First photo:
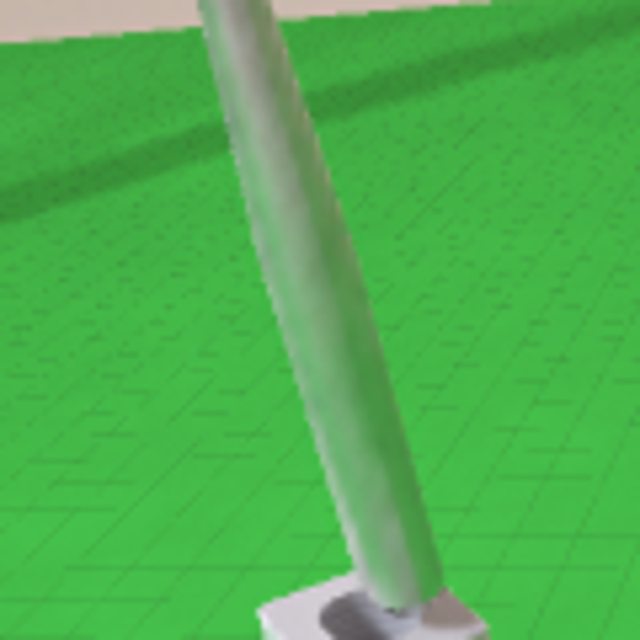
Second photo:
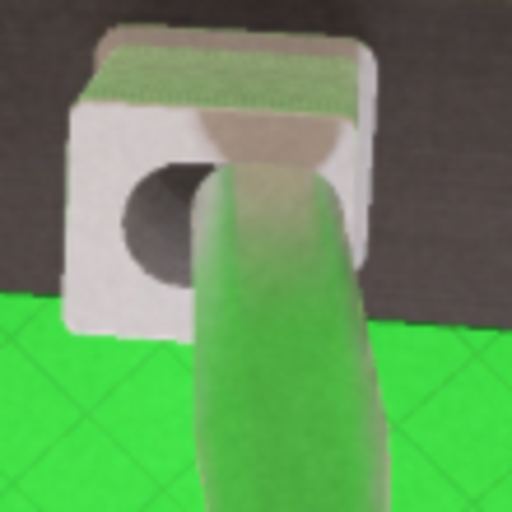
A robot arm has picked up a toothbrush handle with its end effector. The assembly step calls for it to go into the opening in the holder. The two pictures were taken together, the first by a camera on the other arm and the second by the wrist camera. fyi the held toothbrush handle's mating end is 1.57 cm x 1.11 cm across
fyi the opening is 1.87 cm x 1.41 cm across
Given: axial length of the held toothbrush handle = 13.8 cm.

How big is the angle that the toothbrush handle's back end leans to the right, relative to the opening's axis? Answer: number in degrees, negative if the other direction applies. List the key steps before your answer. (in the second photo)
Leading end at (265, 201)
50 mm back along its center line: (288, 408)
If it were straight, that would be at (233, 346)
The difference has a component of 55.3 px to the right
At about 12.09 px/mm, that's 55.3 / 12.09 = 4.6 mm
Its back end leans asin(4.6 / 50) = 5° that way, so its leading end points to the left
=> +5
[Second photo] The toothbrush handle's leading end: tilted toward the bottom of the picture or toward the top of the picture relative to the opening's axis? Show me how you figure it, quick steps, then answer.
Leading end at (265, 201)
50 mm back along its center line: (288, 408)
If it were straight, that would be at (233, 346)
The difference has a component of 60.8 px toward the bottom of the picture
At about 11.53 px/mm, that's 60.8 / 11.53 = 5.3 mm
Its back end leans asin(5.3 / 50) = 6° that way, so its leading end points toward the top of the picture
=> up
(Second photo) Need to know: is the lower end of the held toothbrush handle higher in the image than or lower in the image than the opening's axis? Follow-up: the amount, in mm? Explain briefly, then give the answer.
Leading end at (265, 201), opening at (207, 227)
Gap along the axis ≈ 4.0 mm
Pushed straight in, it lands at (267, 192)
Its miss has a component of 36.9 px toward the top of the picture
Scale that way ≈ 8.98 px/mm
Offset = 36.9 / 8.98 = 4.1 mm
=> higher, 4.1 mm
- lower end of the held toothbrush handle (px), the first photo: (407, 599)
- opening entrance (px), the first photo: (369, 616)
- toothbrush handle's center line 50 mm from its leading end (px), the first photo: (320, 300)
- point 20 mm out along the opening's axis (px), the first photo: (344, 499)
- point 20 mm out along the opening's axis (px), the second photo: (190, 278)
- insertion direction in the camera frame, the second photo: [0.13, -0.19, 0.97]
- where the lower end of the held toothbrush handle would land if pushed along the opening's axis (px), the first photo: (412, 622)
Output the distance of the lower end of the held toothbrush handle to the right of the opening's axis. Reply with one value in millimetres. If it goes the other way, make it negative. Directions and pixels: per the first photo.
+6.1
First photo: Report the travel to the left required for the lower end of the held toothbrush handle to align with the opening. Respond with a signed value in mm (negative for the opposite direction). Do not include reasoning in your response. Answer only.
+6.1
